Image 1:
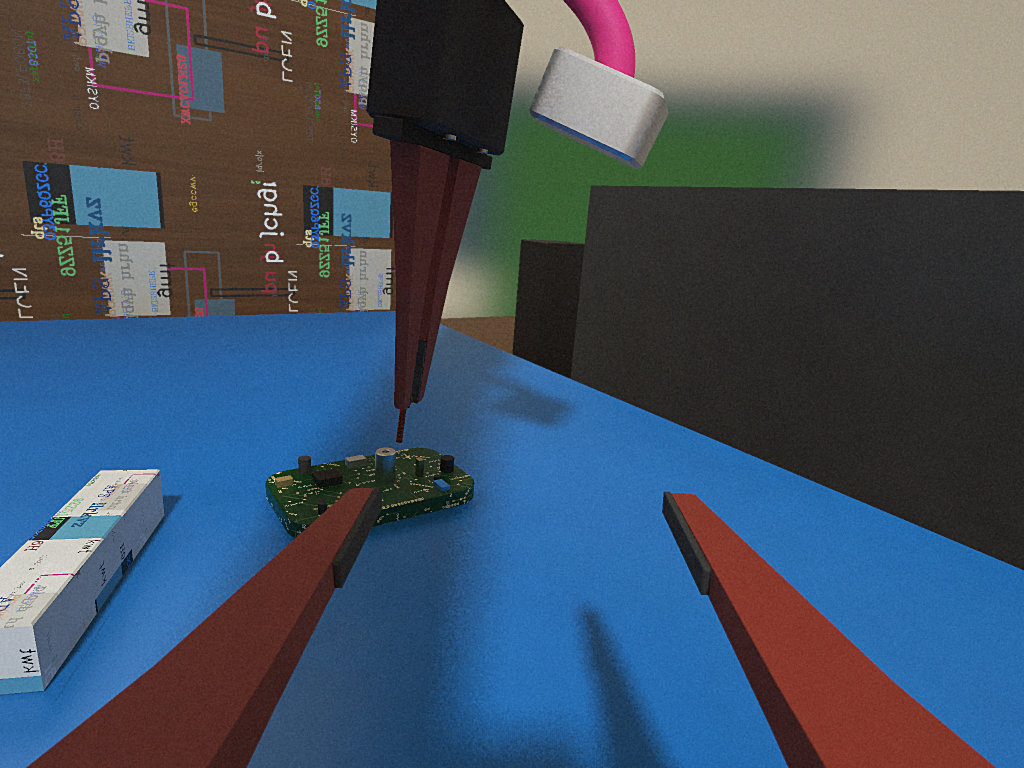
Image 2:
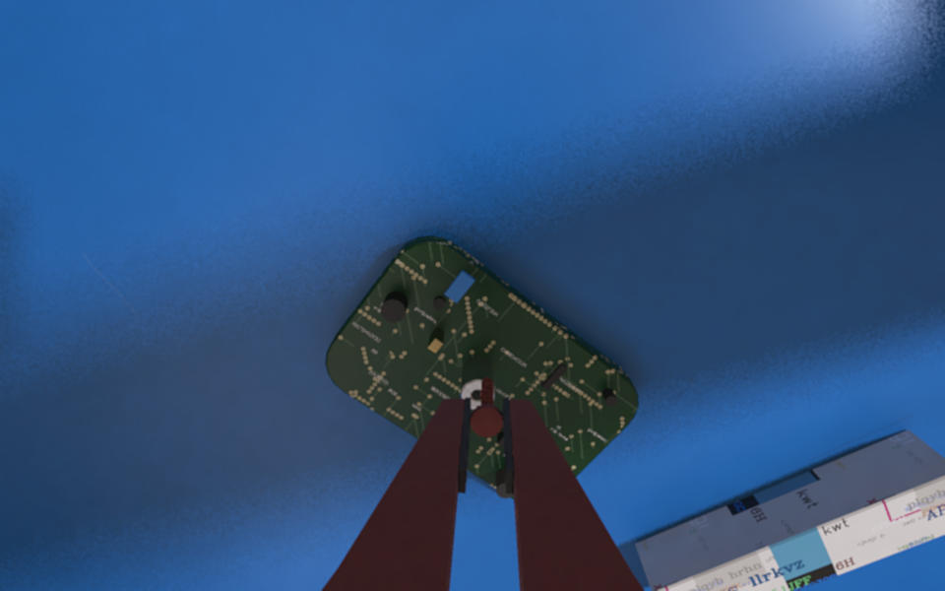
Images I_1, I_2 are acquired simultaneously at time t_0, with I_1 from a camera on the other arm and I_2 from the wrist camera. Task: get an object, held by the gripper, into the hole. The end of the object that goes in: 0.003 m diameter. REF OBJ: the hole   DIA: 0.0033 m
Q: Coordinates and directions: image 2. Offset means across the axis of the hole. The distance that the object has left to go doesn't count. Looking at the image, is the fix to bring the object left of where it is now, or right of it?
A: The fix is to bring it left.
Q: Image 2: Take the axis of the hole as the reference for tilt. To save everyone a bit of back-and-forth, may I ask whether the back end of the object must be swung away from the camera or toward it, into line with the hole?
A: Away
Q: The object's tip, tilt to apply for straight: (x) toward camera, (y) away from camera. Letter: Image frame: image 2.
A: x
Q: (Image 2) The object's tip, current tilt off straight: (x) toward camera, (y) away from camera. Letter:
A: y
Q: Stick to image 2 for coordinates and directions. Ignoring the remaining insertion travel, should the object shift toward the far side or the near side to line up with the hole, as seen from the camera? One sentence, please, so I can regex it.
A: It should shift toward the far side.
